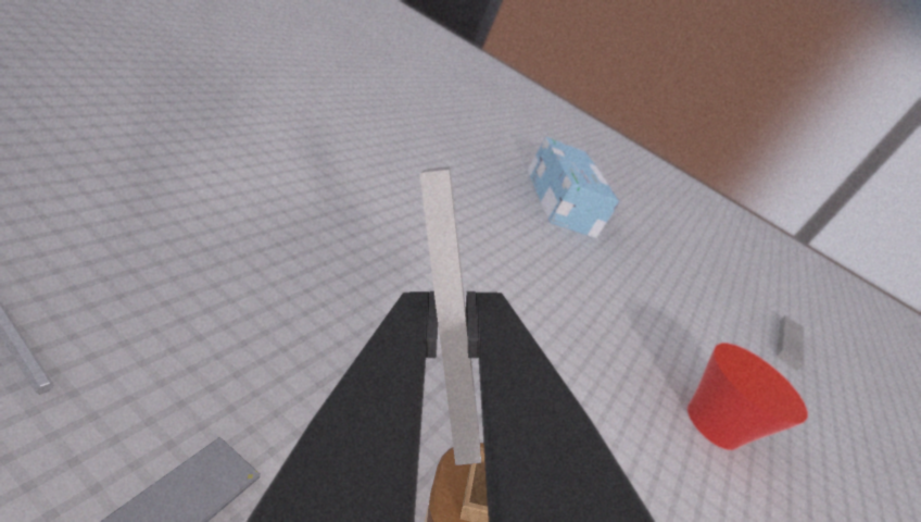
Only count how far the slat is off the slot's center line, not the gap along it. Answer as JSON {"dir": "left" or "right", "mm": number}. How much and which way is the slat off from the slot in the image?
{"dir": "left", "mm": 7}

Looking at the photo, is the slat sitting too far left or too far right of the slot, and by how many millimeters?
Too far left, 7 mm

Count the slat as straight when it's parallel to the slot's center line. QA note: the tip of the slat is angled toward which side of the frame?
Right

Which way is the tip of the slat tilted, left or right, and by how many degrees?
Right, 15 degrees

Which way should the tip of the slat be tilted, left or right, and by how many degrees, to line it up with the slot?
Left, 15 degrees

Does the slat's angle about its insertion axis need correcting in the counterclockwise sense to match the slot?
No.

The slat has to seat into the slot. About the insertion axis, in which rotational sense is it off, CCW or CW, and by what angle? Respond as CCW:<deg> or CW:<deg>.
CCW:10

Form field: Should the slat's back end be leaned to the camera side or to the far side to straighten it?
The back end should be leaned 16° to the camera side.

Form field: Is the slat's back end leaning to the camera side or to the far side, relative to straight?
The back end leans 16° to the far side.

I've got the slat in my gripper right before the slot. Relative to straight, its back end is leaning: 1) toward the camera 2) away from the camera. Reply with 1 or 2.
2
